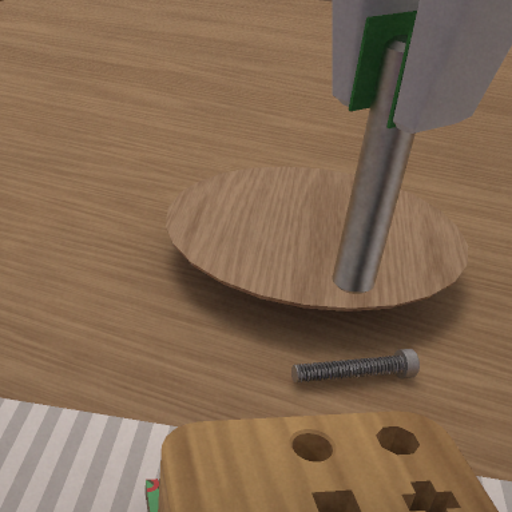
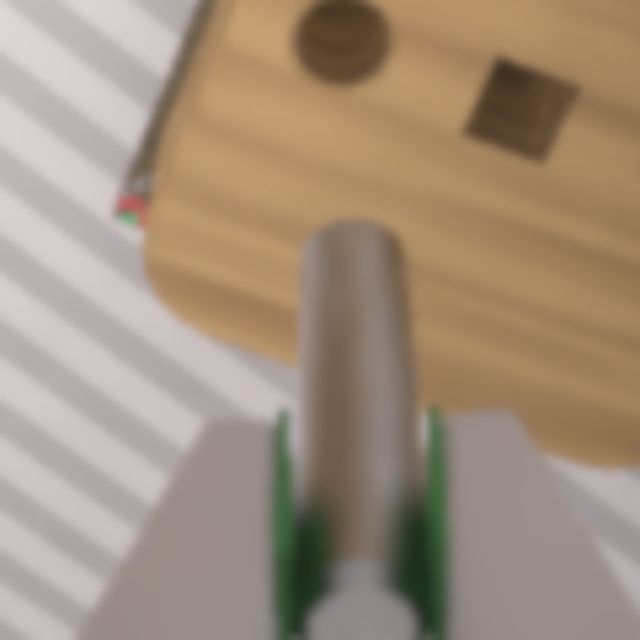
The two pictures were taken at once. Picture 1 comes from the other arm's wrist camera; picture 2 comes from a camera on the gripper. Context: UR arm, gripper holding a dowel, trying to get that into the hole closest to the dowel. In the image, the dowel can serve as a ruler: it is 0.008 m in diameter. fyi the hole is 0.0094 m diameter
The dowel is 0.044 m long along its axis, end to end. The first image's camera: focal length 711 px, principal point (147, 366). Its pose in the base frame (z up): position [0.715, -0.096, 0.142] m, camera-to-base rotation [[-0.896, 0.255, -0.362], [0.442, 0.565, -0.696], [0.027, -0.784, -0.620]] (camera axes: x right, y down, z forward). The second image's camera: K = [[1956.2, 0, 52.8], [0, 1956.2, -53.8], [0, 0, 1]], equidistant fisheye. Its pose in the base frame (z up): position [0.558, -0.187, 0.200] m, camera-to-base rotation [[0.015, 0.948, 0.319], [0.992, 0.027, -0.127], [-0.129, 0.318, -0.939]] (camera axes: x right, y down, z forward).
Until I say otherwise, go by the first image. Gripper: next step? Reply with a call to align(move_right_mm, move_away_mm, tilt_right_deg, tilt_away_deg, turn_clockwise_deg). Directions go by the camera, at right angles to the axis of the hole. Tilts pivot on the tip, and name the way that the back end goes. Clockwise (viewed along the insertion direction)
align(-0.2, 0.4, 0, 0, 0)
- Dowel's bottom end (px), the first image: (352, 285)
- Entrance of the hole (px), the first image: (312, 445)
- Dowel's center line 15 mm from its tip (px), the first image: (369, 214)
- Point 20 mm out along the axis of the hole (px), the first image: (328, 378)
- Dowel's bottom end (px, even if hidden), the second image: (353, 258)
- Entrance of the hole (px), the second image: (343, 44)
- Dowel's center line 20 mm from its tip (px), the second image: (357, 399)
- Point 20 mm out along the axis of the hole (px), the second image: (345, 129)
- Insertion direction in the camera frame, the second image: [0.13, -0.32, 0.94]
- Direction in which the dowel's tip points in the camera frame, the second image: [0.12, -0.32, 0.94]
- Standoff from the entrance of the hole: 43 mm
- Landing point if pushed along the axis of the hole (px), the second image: (347, 46)
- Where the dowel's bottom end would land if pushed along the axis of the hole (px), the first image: (313, 446)
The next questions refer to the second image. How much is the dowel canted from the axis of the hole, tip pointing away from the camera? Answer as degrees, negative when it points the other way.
0
